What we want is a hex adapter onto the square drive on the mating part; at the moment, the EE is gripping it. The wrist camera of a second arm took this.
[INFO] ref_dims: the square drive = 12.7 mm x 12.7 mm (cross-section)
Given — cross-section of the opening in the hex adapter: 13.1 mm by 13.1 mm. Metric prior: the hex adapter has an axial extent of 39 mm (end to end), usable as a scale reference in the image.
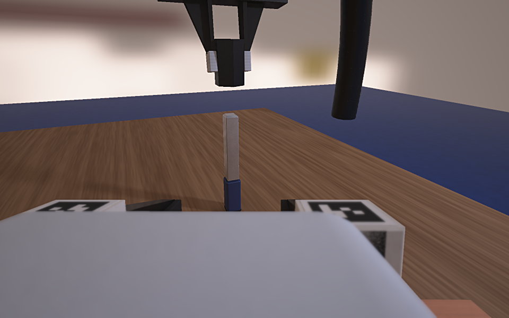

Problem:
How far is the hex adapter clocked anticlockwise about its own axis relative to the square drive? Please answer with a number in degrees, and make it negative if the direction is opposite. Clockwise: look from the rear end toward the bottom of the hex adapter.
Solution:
0
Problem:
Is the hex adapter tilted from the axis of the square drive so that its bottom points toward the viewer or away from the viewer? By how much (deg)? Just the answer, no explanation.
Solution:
0°
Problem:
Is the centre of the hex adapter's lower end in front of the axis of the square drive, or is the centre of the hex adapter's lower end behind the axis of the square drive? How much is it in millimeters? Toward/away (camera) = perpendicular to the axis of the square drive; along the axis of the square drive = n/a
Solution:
Can't tell exactly from this view: probably between 12 mm in front and 5 mm behind. A closer look or another angle would help.
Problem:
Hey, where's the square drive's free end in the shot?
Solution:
(230, 114)
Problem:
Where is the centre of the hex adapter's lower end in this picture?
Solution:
(229, 85)
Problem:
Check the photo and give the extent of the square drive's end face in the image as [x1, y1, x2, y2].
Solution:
[223, 112, 237, 116]
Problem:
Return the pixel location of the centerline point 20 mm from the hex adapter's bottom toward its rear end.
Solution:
(229, 62)
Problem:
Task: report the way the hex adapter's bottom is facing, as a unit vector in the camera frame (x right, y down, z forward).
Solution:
[-0.01, 0.92, 0.40]
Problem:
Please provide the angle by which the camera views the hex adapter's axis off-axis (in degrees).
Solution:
82
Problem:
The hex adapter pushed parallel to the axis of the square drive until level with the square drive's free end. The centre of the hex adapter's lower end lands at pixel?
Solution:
(230, 114)
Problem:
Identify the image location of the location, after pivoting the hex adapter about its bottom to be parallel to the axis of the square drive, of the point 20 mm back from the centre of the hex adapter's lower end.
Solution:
(229, 62)
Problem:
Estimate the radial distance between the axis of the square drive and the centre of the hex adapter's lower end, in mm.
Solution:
0
